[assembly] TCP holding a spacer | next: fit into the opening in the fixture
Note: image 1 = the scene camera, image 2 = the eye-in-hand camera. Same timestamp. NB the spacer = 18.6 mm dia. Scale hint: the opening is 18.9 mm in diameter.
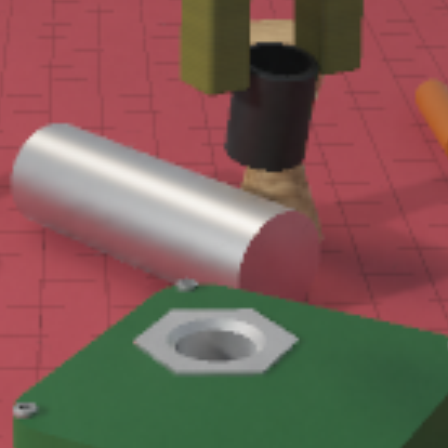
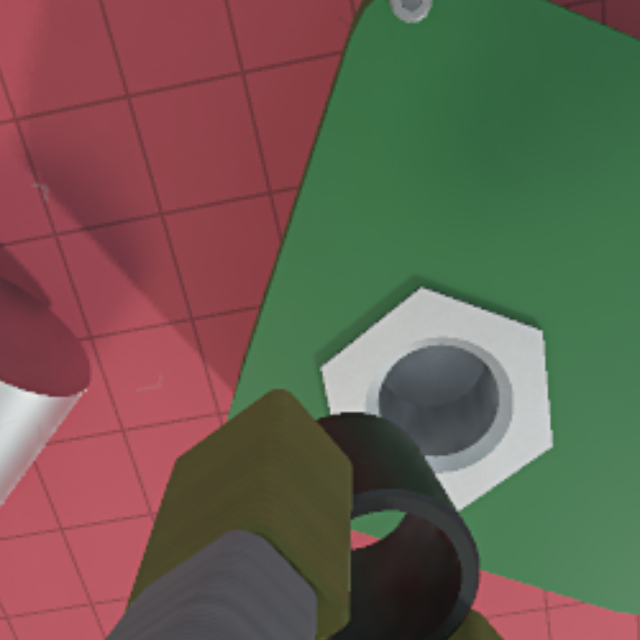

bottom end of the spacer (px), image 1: (264, 150)
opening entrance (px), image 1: (216, 339)
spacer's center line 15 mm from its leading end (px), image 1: (273, 93)
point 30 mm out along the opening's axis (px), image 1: (217, 219)
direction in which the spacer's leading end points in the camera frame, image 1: [-0.09, 0.85, 0.52]
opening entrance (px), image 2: (439, 407)
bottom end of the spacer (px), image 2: (348, 490)
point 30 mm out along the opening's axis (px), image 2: (454, 505)
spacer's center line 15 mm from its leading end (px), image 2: (369, 545)
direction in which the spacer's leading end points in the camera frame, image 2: [-0.15, -0.40, 0.90]
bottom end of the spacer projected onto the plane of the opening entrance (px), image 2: (351, 351)
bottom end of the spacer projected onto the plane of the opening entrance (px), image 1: (261, 317)

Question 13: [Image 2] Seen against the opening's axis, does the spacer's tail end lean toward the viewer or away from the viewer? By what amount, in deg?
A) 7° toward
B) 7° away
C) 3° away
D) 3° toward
A

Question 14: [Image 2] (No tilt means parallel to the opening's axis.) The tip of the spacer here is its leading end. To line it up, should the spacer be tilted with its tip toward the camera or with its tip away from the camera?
Tilt it 7° with its tip toward the camera.

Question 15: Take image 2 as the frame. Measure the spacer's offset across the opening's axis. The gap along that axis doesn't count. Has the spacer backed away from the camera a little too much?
No

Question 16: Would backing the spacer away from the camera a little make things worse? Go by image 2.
No

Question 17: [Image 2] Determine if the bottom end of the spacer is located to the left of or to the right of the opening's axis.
left

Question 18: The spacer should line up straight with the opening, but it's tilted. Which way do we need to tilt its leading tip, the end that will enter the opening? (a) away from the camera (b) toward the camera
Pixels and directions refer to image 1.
b

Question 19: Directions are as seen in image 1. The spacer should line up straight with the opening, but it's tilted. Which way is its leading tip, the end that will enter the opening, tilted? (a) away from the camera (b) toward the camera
a
